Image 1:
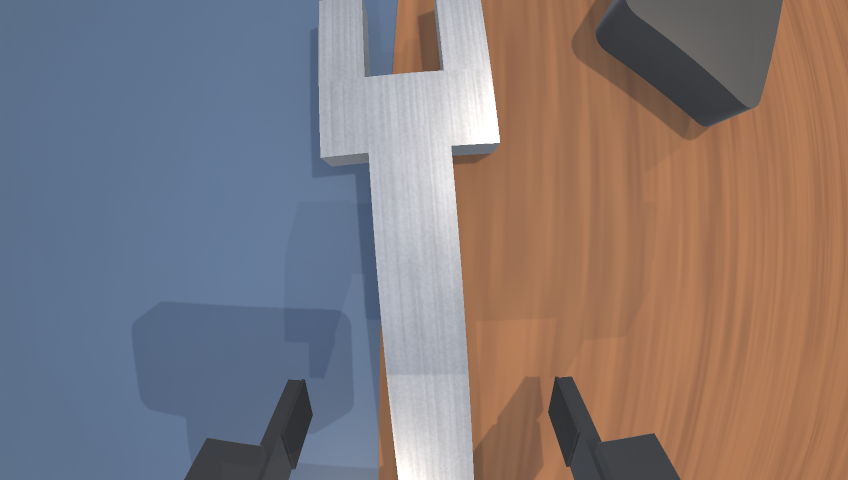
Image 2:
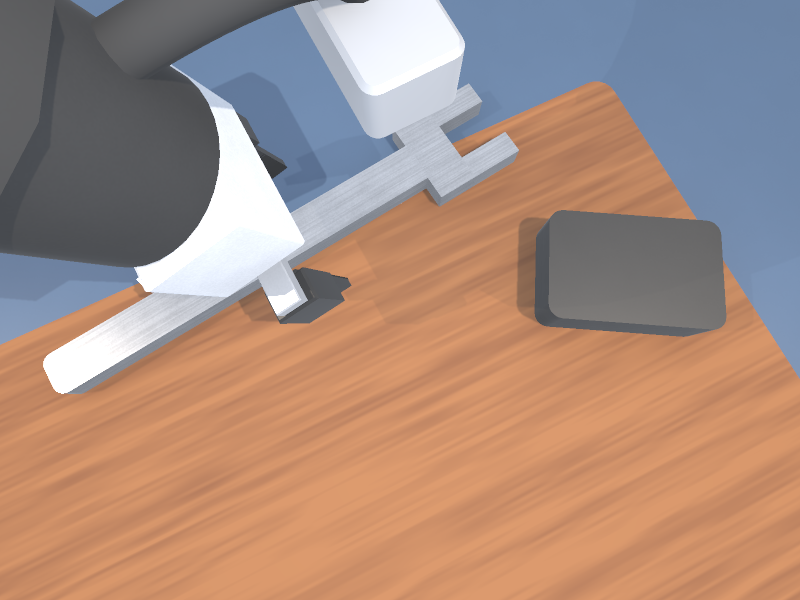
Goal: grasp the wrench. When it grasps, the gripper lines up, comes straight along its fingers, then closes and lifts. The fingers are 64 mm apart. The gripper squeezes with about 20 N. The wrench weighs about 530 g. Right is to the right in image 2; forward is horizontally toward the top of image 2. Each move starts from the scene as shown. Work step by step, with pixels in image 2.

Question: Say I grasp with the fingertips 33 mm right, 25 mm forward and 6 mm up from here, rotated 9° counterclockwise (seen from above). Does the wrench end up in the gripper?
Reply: Open fingertips: (335, 127) and (414, 224)
Their height above the table: 16 mm
Way in: clear.
Between the pads: nothing. They close 2 mm short of it.
Answer: No

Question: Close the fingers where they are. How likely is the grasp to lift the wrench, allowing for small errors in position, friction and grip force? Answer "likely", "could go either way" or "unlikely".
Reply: Open fingertips: (277, 175) and (336, 284)
Their height above the table: 10 mm
Way in: clear.
The fingers overlap it by 4 mm from their tips.
Width at the pads: 20 mm
Once gripped, the pads press on it about 5° from head-on.
Weight: about 530 g
Center of mass: (307, 231)
The pads can hold that.
Answer: likely

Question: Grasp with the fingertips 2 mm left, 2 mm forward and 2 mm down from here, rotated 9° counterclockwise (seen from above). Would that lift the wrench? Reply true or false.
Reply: Open fingertips: (267, 179) and (342, 277)
Their height above the table: 8 mm
Way in: clear.
The fingers overlap it by 7 mm from their tips.
Width at the pads: 21 mm
Once gripped, the pads press on it about 5° from head-on.
Weight: about 530 g
Center of mass: (307, 231)
The pads can hold that.
Answer: true

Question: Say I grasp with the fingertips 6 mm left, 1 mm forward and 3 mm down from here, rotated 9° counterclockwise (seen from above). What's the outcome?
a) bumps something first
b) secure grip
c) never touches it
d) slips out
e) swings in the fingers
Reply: Open fingertips: (259, 181) and (334, 279)
Their height above the table: 7 mm
Way in: clear.
The fingers overlap it by 8 mm from their tips.
Width at the pads: 21 mm
Once gripped, the pads press on it about 5° from head-on.
Weight: about 530 g
Center of mass: (307, 231)
The pads can hold that.
Answer: b

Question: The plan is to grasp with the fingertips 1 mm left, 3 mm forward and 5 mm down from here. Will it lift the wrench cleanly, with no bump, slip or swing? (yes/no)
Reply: Open fingertips: (278, 173) and (336, 280)
Their height above the table: 6 mm
Way in: clear.
The fingers overlap it by 9 mm from their tips.
Width at the pads: 20 mm
Once gripped, the pads press on it head-on.
Weight: about 530 g
Center of mass: (307, 231)
The pads can hold that.
Answer: yes

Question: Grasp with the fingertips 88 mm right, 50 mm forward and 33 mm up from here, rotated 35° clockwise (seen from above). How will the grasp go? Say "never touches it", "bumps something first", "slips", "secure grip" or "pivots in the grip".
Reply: Open fingertips: (491, 161) and (500, 33)
Their height above the table: 43 mm
Way in: clear.
Between the pads: nothing. They close 31 mm short of it.
Answer: never touches it
